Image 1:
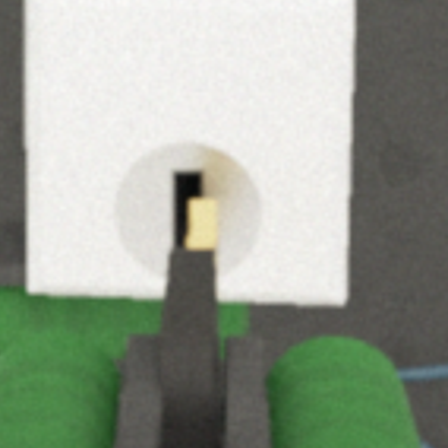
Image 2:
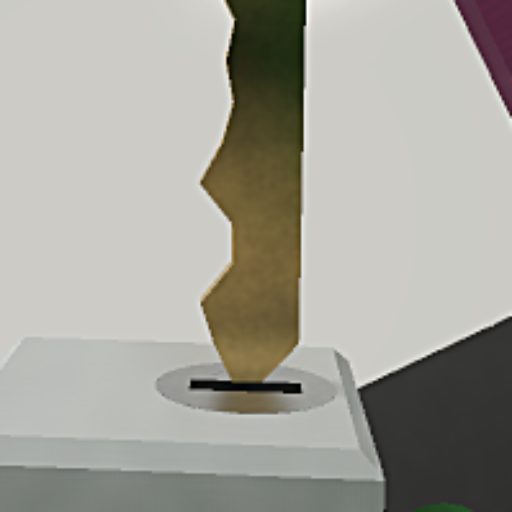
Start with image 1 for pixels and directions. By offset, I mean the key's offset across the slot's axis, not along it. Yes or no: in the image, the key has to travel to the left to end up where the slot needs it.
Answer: Yes
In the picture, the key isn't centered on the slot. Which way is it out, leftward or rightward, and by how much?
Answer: Rightward, 1.7 mm
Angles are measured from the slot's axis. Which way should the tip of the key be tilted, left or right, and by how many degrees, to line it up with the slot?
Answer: Right, 2 degrees
